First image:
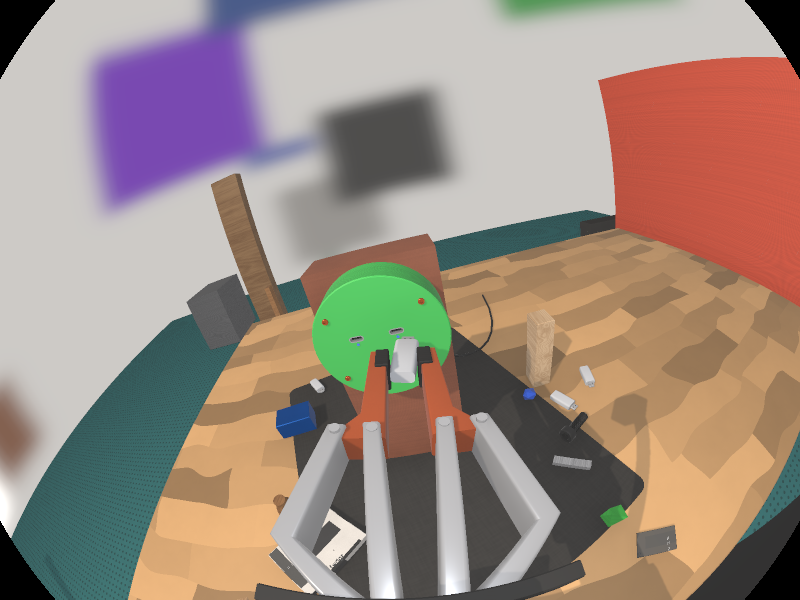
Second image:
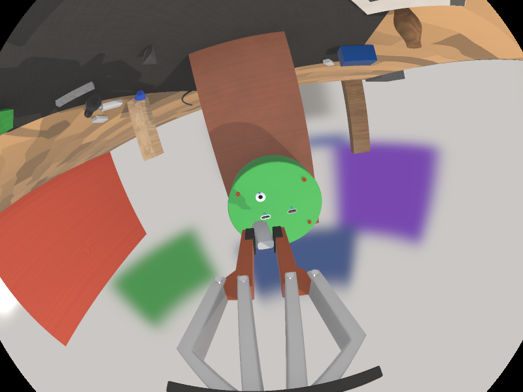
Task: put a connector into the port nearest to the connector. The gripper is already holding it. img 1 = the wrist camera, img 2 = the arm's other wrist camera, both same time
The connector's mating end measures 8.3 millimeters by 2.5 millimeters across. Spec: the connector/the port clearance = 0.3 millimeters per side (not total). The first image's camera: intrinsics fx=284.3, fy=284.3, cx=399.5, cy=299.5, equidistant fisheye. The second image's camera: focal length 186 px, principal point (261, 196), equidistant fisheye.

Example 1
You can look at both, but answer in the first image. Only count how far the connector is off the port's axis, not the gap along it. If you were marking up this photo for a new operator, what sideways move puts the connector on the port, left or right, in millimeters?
Left, 7.3 mm
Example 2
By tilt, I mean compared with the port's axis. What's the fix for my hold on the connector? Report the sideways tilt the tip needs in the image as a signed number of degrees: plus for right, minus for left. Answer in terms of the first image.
-8.0°
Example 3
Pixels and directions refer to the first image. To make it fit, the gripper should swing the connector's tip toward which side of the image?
Left
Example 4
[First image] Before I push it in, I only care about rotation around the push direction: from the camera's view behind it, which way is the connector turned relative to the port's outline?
Clockwise
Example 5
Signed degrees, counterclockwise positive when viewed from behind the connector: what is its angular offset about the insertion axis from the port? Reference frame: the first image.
-9.2
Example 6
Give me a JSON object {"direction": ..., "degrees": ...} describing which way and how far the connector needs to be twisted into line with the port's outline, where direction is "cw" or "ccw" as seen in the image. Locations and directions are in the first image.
{"direction": "ccw", "degrees": 9.2}
